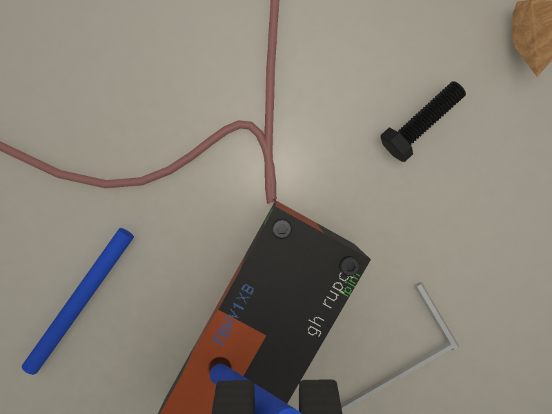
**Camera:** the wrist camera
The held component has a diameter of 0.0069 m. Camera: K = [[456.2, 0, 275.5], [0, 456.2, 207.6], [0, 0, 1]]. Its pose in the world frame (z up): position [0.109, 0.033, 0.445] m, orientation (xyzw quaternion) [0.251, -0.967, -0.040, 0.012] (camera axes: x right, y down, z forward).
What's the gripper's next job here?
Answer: Swing the held component's tail end 13 degrees left and 21 degrees to the far side, pivoting on its tip. Move the held component 0.5 mm left. Then push it straight in.

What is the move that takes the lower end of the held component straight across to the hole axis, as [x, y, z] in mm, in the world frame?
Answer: [0.4, 0.4, 0.0]

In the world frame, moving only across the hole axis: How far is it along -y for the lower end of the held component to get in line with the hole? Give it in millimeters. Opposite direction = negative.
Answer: -0.4

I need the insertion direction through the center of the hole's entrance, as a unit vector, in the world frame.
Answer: [0.00, 0.00, -1.00]

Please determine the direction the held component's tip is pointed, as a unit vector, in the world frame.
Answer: [0.13, 0.38, -0.91]

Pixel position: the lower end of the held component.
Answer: [219, 374]

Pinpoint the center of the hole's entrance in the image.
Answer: [219, 368]

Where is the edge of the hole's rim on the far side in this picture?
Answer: [217, 379]

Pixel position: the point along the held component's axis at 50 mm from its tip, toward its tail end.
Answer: [260, 405]

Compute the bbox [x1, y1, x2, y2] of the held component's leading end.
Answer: [209, 363, 229, 385]

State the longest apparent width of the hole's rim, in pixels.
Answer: 22 px

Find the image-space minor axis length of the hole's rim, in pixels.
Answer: 21 px

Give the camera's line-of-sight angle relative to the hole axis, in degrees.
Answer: 25 degrees

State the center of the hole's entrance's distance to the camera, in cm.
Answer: 17.1 cm

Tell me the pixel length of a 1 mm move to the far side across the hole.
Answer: 2.8

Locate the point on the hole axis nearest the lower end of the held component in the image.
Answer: [218, 374]

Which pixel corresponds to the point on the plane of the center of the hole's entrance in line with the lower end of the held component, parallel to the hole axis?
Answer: [221, 368]
